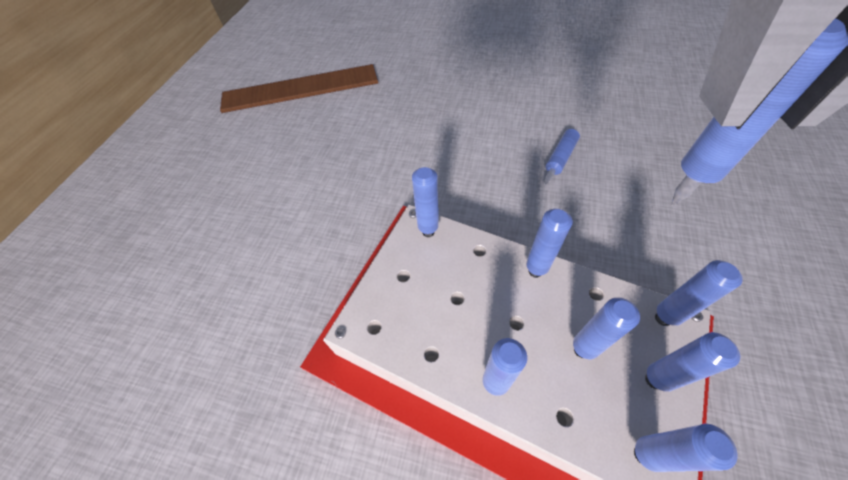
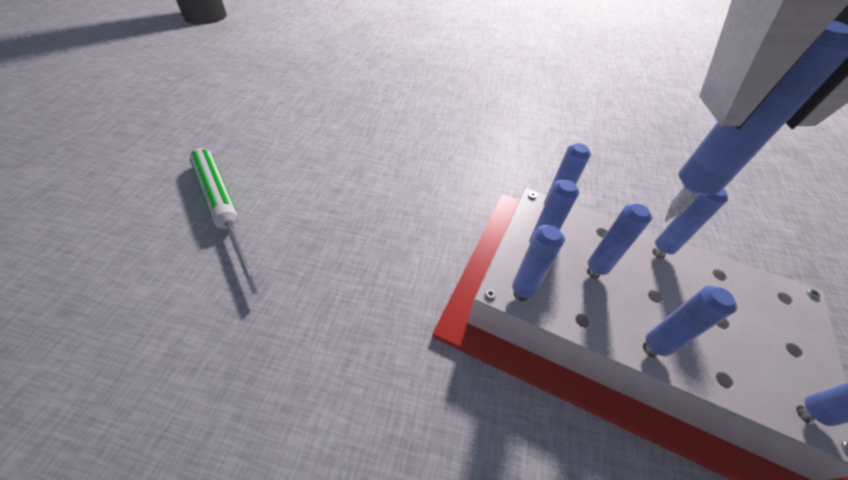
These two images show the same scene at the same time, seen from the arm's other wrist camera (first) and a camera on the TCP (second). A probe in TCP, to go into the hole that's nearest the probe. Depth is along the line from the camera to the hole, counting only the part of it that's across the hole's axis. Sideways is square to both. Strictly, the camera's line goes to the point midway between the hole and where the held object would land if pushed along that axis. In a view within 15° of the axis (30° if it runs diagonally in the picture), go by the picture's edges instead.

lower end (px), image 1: [672, 205]
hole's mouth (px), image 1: [596, 294]
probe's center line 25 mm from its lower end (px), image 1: [725, 140]
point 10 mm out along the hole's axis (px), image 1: [604, 284]
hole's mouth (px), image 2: [583, 320]
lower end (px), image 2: [665, 220]
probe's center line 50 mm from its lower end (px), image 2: [820, 38]
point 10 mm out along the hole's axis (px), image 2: [592, 309]
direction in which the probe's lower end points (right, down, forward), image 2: [-0.05, 0.63, 0.78]
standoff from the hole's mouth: 63 mm
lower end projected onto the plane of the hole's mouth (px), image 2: [581, 320]
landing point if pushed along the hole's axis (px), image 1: [598, 294]
